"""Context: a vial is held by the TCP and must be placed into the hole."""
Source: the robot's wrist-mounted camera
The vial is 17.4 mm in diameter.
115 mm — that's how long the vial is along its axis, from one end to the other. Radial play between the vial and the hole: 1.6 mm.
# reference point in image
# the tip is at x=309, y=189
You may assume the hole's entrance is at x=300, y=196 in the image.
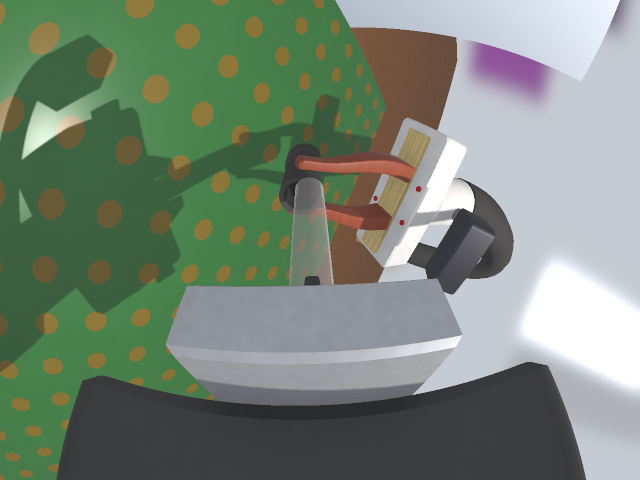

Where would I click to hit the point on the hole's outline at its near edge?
x=301, y=182
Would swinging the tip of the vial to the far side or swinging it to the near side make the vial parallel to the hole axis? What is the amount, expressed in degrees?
2 degrees to the far side
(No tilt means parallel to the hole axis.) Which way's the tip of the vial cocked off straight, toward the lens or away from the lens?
Toward
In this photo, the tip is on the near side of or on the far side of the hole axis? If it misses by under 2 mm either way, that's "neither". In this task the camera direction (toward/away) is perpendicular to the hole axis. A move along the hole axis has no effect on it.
near side
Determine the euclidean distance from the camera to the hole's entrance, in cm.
16.2 cm
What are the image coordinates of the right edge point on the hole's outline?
x=316, y=197
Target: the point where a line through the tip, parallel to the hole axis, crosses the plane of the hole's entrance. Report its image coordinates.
x=309, y=188
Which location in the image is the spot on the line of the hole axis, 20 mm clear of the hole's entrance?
x=298, y=213
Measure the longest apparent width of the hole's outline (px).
32
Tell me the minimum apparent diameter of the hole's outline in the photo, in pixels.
28
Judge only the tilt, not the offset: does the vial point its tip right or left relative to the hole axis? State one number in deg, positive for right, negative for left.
-2
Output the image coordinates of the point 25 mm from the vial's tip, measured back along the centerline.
x=309, y=211
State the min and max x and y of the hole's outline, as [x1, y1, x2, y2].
[284, 182, 316, 210]
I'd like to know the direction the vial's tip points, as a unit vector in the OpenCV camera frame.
[-0.03, -0.65, 0.76]
